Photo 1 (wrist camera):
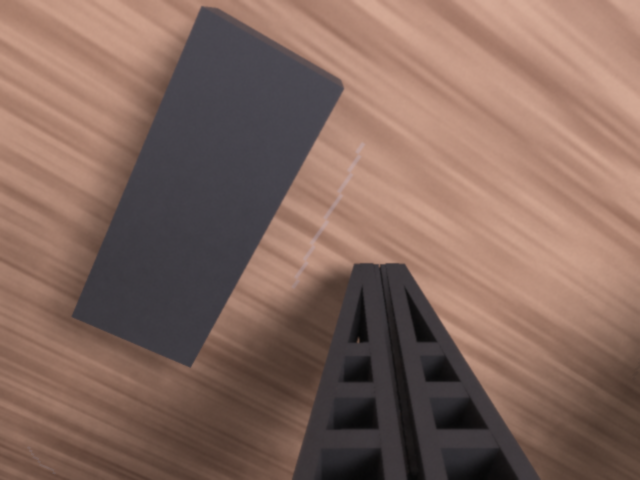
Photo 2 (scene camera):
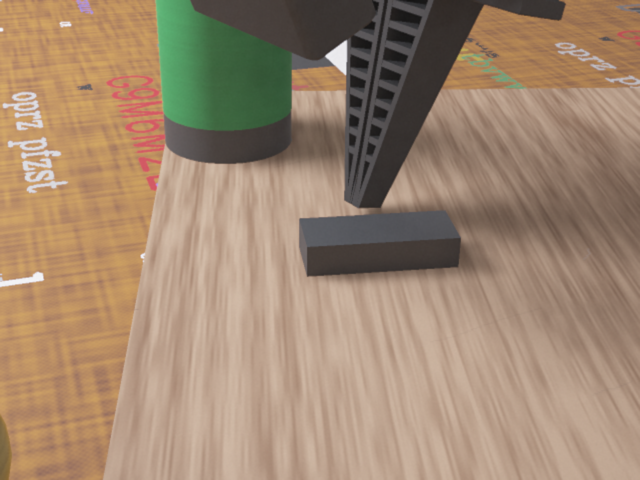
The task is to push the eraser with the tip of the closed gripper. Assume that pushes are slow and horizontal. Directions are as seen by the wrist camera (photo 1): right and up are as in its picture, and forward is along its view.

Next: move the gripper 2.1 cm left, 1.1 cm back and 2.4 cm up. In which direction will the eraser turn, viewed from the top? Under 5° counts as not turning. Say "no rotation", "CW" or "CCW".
CCW

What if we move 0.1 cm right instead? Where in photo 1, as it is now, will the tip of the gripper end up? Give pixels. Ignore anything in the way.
(380, 288)
